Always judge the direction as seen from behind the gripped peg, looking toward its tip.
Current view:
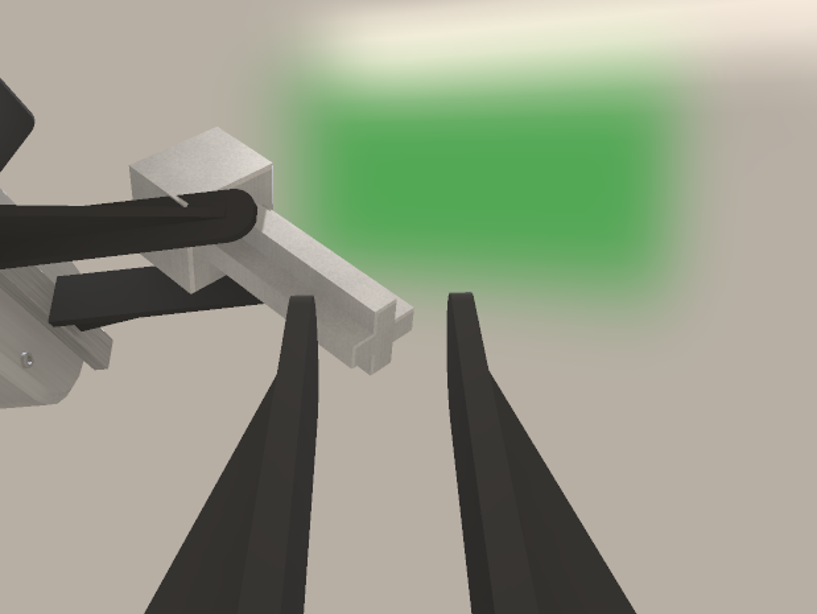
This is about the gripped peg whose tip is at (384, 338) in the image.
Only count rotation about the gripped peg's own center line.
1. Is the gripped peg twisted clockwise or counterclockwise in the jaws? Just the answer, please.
counterclockwise

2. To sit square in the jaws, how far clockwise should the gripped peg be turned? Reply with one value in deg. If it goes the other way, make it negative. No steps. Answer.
26.5
